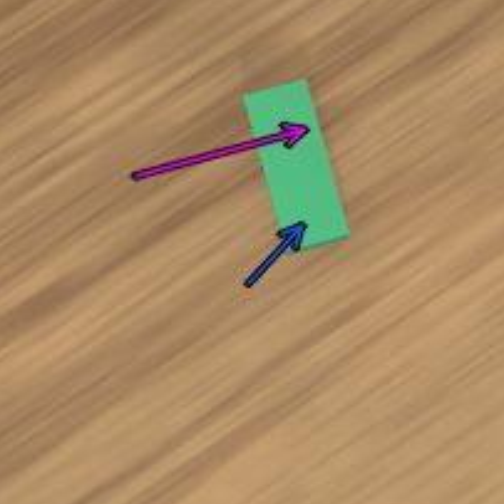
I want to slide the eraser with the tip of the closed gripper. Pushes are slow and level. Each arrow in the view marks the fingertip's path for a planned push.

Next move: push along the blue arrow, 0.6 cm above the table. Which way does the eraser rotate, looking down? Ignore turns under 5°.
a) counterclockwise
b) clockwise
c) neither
a
